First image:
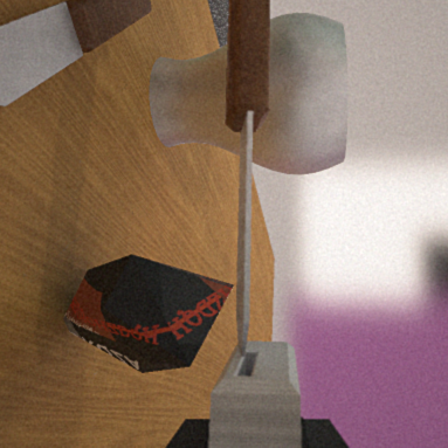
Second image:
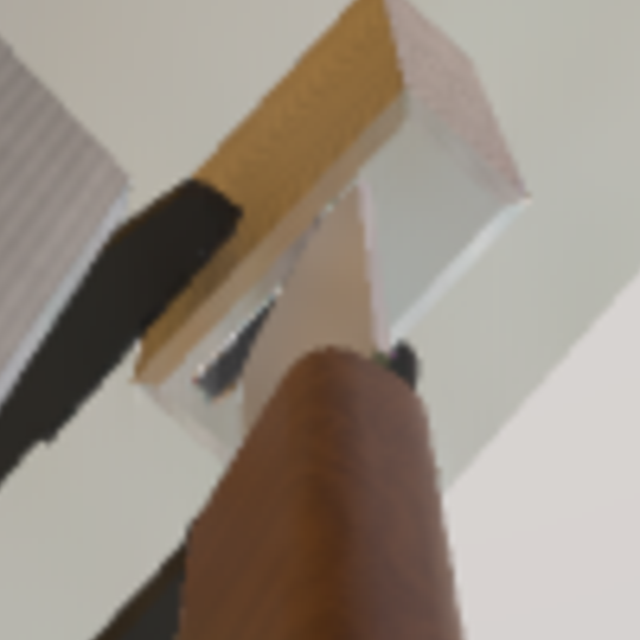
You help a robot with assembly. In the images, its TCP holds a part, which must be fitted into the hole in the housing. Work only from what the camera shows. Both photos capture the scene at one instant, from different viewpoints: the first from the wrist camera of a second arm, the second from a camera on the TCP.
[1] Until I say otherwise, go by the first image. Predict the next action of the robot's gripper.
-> Twist the part 11 degrees clockwise, as seen from its rear end. Move the part 2 mm to the right and 6 mm toward the viewer. Then slide it straight in.
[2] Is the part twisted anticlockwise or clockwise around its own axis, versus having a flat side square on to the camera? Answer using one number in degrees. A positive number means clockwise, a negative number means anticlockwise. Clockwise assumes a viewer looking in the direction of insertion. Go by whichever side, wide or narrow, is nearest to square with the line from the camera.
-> -6
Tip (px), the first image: [241, 351]
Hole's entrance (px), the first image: [248, 361]
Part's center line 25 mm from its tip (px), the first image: [243, 244]
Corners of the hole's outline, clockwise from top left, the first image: [246, 350], [257, 350], [250, 375], [236, 375]
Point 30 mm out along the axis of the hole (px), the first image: [250, 225]
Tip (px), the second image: [307, 251]
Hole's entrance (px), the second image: [280, 311]
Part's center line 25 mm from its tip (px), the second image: [308, 332]
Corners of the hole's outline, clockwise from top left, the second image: [346, 219], [367, 239], [215, 403], [193, 383]
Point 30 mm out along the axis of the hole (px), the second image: [276, 421]
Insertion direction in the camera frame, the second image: [-0.01, -0.04, 1.00]
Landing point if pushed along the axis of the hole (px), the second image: [307, 249]
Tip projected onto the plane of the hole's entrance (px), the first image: [241, 354]
